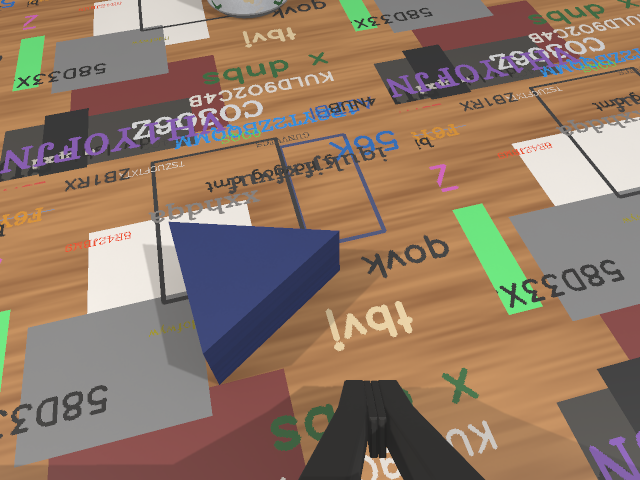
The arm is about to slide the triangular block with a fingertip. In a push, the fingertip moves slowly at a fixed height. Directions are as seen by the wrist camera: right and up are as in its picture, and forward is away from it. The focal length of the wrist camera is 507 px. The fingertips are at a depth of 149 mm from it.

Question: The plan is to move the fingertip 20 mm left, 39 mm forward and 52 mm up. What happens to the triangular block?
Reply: It slides, and turns counterclockwise by about 35° (seen from above).
